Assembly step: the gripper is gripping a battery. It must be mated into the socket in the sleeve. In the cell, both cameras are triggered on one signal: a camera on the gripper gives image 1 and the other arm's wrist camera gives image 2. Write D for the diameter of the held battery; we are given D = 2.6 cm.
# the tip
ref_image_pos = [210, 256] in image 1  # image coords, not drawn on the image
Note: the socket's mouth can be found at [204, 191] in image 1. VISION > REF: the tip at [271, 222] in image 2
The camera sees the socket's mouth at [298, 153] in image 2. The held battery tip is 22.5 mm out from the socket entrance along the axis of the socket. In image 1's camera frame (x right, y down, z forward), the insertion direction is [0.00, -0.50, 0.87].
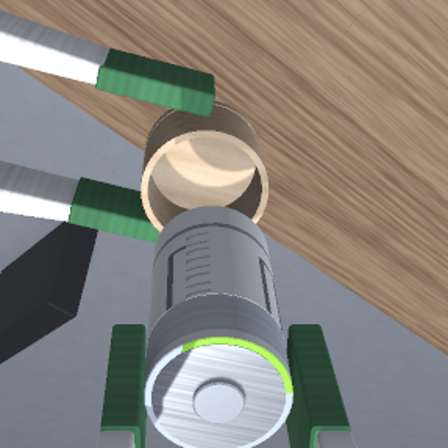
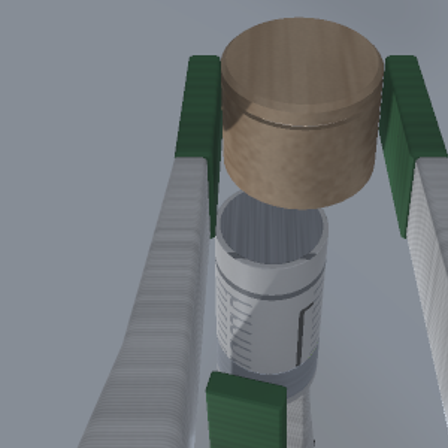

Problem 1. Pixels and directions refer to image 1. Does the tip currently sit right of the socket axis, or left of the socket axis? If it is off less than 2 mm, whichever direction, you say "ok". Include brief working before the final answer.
Tip at [210, 256], socket at [204, 191]
Gap along the axis ≈ 22.5 mm
Pushed straight in, it lands at [207, 213]
Its miss has a component of 1.3 px right
Scale that way ≈ 4.02 px/mm
Offset = 1.3 / 4.02 = 0.3 mm
=> ok
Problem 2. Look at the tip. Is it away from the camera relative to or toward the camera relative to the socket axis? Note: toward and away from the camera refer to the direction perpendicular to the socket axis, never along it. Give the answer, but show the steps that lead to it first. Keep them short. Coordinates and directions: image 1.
Image 1: tip at [210, 256], socket at [204, 191]
Image 2: tip at [271, 222], socket at [298, 153]
Let g be the gap along the axis, d the offset away from image 1's camera, and s the offset to the right in image 1
s ≈ 0.3 mm
In image 1 it looks 14.7 mm out along the axis: 0.41 g + 0.91 d = 14.7
In image 2 it looks 15.6 mm out along the axis: 0.75 g - 0.17 d - 0.64 s = 15.6
Solving: g = 22.4 mm, d = 6.0 mm
=> Away
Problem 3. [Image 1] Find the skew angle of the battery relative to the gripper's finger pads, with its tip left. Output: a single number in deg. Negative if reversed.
-1
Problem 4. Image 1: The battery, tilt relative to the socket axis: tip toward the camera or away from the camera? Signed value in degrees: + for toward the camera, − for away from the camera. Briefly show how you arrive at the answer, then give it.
Tip at [210, 256]
50 mm back along its center line: [218, 399]
If it were straight, that would be at [220, 395]
The difference has a component of 3.4 px away from the camera
At about 4.57 px/mm, that's 3.4 / 4.57 = 0.7 mm
Its tail end leans asin(0.7 / 50) = 1° that way, so its tip points toward the camera
=> 1
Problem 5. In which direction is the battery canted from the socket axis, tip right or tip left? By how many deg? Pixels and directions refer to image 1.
0 degrees
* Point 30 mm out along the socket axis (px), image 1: [208, 249]
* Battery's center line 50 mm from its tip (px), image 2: [267, 360]
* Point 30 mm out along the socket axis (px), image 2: [295, 253]
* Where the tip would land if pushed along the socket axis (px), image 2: [272, 146]
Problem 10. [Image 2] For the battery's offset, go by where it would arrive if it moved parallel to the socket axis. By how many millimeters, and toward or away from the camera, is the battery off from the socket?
2.0 mm away from the camera.
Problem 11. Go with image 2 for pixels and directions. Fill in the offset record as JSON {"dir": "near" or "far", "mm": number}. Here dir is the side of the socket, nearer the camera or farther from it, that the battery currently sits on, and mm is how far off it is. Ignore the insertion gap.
{"dir": "far", "mm": 2.0}
